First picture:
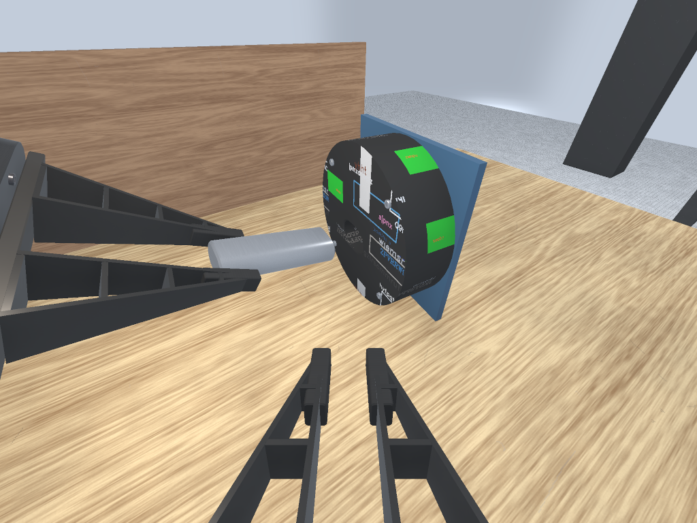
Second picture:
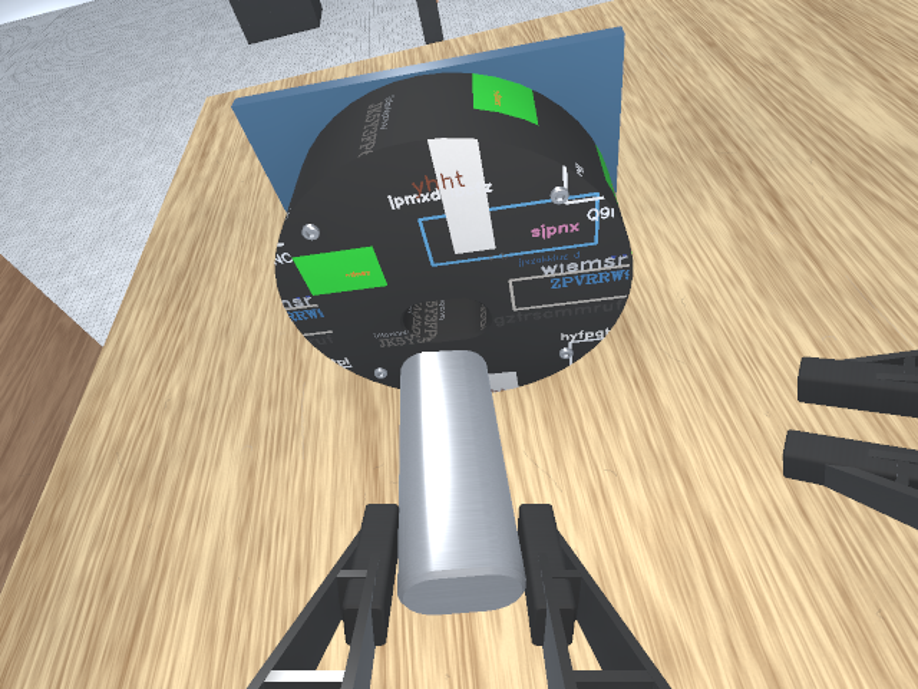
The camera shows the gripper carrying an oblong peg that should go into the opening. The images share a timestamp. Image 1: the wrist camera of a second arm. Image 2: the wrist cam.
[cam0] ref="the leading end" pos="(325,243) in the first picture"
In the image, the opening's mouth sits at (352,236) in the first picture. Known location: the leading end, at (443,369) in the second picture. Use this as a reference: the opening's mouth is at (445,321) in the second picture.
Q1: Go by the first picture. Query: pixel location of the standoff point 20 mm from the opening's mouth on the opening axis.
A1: (329,243)
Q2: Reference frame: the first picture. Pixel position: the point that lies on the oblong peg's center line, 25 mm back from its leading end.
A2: (295,248)
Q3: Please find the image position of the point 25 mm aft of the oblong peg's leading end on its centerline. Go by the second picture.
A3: (448,423)
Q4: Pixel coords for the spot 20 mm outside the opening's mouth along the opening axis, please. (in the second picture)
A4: (444,365)
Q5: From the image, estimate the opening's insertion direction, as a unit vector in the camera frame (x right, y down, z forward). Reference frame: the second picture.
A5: [0.00, -0.78, 0.63]
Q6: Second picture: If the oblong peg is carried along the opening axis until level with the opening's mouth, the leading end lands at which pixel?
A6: (445,319)
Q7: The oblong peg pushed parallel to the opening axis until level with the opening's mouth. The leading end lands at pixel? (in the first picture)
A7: (352,235)
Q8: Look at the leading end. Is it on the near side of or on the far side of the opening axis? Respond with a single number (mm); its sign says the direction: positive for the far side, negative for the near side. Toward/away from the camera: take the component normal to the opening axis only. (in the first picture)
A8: -0.8
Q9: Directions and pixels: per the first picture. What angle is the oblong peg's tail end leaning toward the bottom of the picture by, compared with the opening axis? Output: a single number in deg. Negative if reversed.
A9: -6
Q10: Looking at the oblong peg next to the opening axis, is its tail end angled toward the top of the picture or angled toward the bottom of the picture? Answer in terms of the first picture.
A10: up
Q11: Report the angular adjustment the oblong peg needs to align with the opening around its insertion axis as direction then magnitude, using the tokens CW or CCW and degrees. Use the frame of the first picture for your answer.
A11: CCW 10
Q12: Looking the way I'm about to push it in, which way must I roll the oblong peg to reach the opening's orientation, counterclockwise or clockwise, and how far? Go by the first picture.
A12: Counterclockwise, 10°.
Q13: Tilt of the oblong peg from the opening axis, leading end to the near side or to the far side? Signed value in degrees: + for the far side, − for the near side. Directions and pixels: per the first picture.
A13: 13
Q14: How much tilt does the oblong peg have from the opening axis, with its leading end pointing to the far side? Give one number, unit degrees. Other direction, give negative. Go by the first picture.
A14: 13
